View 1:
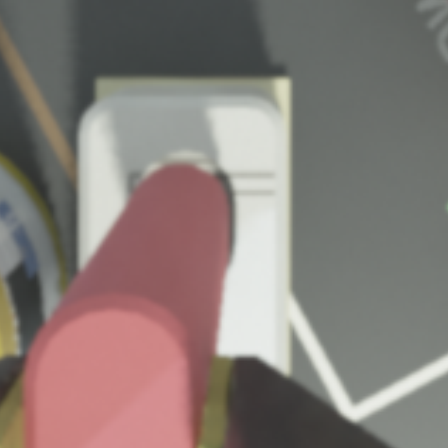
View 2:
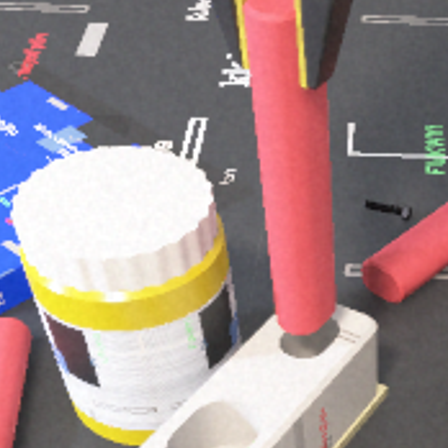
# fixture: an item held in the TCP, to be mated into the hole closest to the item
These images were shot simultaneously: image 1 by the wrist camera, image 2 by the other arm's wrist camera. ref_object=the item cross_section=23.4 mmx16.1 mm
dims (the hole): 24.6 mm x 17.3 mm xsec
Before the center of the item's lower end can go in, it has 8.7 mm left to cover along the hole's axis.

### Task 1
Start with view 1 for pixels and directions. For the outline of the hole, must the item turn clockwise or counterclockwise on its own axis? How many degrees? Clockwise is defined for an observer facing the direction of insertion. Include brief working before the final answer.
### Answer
Across its tip, its midline runs from (138, 232) to (221, 232)
Matched to the hole, that would run from (138, 232) to (221, 232)
So it's rolled about 0°
Answer: 0 degrees
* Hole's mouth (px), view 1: (185, 223)
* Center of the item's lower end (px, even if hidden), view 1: (180, 232)
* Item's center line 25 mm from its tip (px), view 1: (170, 262)
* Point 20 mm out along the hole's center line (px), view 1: (178, 244)
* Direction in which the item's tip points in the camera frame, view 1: [0.00, 0.00, 1.00]
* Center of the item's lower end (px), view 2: (306, 315)
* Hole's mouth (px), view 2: (309, 336)
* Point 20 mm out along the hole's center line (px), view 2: (306, 288)
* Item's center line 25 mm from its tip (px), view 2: (302, 252)
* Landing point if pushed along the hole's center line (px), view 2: (308, 335)
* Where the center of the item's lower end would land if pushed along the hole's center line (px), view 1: (183, 223)
